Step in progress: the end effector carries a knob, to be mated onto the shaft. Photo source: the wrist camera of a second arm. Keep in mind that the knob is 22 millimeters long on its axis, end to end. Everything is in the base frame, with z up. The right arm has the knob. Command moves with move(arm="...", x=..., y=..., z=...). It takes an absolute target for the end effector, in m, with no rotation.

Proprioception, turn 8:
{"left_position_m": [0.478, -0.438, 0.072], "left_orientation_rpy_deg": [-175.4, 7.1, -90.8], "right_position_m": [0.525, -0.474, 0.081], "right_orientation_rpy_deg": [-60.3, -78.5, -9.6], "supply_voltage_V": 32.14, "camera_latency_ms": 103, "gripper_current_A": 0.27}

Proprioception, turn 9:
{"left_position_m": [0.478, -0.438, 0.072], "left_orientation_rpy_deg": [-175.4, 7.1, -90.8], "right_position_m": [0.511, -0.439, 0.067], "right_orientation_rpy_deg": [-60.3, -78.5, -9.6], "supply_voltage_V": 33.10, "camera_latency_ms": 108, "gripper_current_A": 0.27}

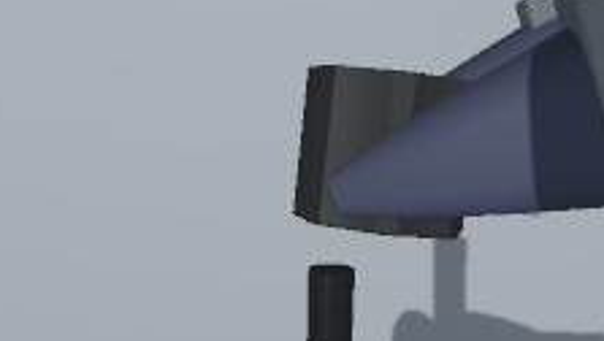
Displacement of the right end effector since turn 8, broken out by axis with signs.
[-0.014, 0.035, -0.014]
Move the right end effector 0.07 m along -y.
move(arm="right", x=0.511, y=-0.509, z=0.067)
